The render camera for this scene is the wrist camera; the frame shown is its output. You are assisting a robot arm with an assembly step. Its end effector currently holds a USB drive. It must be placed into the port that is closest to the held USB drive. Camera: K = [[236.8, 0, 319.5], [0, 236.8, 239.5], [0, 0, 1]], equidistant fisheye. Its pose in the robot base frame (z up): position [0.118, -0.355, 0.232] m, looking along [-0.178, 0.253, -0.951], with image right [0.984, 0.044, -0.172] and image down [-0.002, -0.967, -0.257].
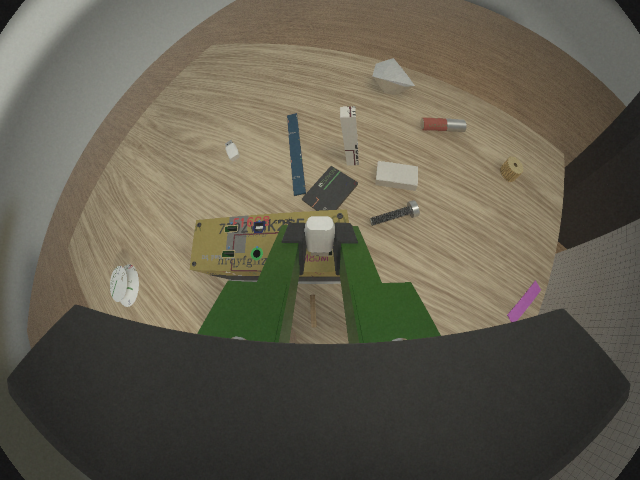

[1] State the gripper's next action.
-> Swing the USB drive's top 10 degrees left and 11 degrees toward the bottom of the picture, pivoting on its tip. Move the USB drive 4.0 mm toward the top of the picture. Then push it straight in.

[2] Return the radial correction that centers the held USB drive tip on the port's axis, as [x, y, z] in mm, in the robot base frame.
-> [-0.1, 4.0, 0.0]

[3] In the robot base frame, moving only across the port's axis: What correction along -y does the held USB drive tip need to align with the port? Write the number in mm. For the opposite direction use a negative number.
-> -4.0

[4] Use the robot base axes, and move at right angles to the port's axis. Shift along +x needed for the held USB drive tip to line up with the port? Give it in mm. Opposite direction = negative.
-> -0.1

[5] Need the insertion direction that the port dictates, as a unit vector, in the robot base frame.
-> [0.00, 0.00, -1.00]

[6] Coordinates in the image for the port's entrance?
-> (323, 252)

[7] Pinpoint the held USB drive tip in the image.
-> (319, 252)

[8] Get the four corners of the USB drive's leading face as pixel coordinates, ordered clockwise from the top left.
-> (310, 249), (328, 249), (328, 255), (310, 255)

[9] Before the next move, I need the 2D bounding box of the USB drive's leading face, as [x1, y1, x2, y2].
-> [310, 249, 328, 255]

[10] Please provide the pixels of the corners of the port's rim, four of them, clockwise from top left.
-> (315, 249), (332, 248), (332, 255), (315, 255)

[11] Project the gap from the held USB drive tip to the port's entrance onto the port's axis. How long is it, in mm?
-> Can't tell exactly from this far: roughly 10 to 29 mm. A closer look would help.

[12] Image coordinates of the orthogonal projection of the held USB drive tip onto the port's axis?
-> (319, 247)

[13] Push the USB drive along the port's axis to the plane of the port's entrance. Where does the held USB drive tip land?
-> (323, 257)
